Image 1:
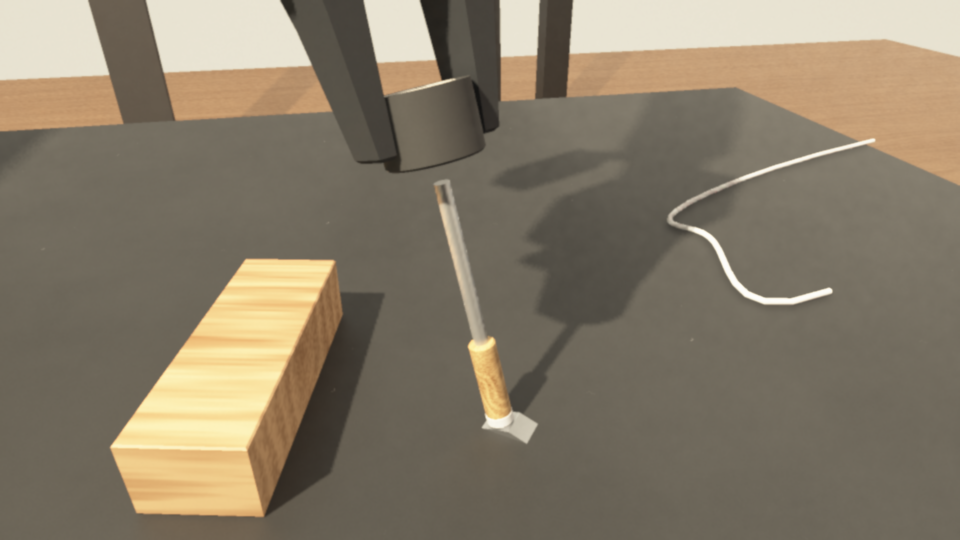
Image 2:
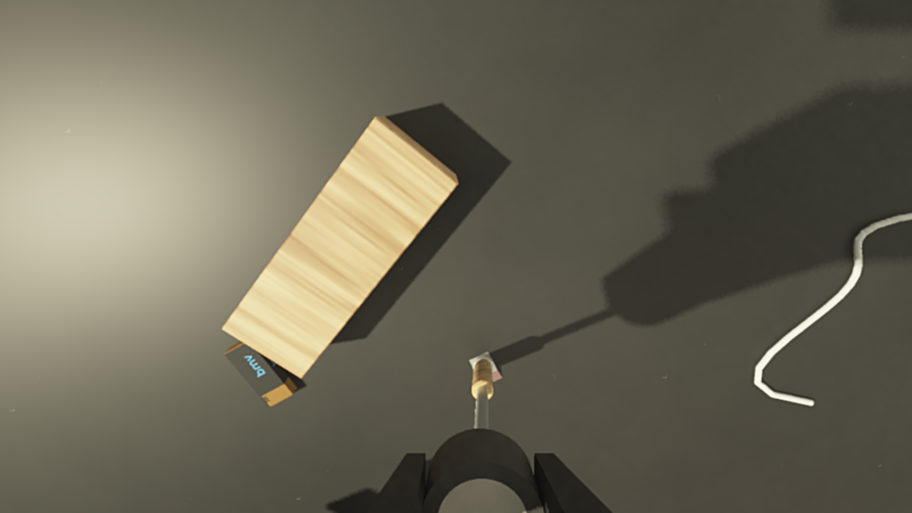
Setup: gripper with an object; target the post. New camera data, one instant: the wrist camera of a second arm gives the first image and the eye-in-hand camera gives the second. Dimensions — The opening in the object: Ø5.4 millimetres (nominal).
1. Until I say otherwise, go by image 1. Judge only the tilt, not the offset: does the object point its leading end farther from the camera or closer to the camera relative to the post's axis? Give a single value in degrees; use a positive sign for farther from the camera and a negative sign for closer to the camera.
-5
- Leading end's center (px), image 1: [436, 159]
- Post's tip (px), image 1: [441, 182]
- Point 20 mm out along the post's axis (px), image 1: [425, 117]
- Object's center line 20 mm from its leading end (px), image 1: [419, 91]
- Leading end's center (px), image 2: [480, 479]
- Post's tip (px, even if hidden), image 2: [480, 464]
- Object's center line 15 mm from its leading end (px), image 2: [481, 509]
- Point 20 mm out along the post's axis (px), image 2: [479, 507]
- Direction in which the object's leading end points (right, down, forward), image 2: [0.03, -0.02, 1.00]
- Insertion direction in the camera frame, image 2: [0.07, -0.10, 0.99]
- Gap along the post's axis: 7.3 mm
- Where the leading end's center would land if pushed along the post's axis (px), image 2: [480, 465]
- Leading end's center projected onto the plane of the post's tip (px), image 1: [441, 182]
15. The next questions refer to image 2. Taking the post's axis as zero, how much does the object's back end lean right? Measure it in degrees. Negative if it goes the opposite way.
2
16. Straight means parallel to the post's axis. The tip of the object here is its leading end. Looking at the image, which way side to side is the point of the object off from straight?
Left
